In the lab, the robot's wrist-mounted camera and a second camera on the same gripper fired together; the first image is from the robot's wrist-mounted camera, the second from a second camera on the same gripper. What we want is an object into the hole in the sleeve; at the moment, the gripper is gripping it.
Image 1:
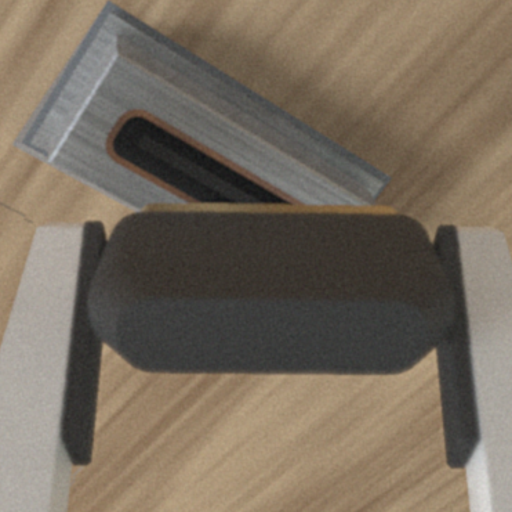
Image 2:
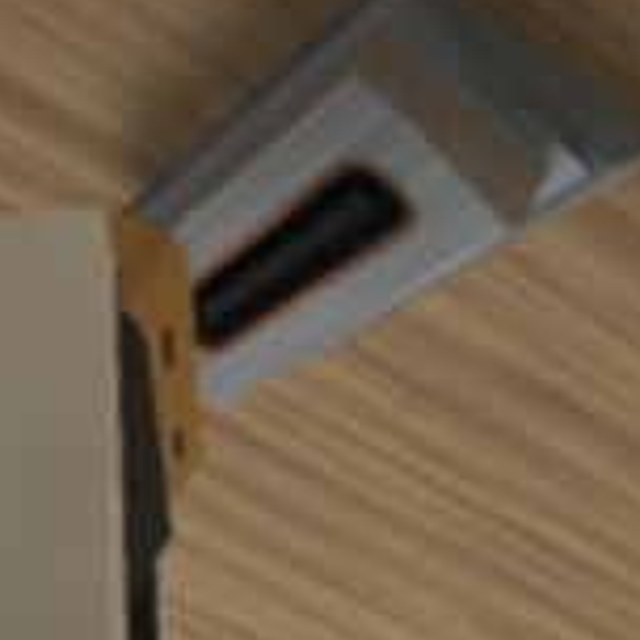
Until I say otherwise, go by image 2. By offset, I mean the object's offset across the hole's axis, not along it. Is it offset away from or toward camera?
Toward
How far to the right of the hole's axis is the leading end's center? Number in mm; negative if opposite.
-4
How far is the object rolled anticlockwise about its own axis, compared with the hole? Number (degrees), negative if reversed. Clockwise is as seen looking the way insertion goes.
34
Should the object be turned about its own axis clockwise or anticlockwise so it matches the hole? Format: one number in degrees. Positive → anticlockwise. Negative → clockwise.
-34
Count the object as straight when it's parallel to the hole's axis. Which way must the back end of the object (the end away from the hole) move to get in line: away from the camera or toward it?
Toward it
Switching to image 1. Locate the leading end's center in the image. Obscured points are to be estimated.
(269, 227)
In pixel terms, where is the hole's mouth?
(220, 188)
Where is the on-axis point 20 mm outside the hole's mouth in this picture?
(237, 255)
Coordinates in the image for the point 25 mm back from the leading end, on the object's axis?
(271, 315)
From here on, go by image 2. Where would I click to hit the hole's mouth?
(275, 267)
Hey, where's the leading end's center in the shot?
(166, 349)
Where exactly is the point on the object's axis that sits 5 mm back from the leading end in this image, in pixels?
(132, 392)
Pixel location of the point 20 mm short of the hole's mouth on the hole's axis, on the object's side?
(169, 417)
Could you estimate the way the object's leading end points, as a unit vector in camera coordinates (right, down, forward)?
[0.58, -0.73, 0.36]
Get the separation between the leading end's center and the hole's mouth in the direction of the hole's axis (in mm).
17 mm
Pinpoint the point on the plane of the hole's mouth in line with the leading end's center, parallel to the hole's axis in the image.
(258, 224)
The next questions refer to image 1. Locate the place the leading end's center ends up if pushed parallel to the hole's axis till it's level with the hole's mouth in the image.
(251, 173)
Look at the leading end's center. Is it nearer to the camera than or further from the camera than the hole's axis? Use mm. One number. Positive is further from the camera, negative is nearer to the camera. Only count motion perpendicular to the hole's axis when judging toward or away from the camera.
-1
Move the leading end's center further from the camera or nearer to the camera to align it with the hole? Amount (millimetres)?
Further, 1 mm
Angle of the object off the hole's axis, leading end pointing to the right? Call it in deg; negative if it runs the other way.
6
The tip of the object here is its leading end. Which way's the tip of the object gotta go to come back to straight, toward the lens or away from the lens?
Toward
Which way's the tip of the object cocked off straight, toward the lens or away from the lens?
Away
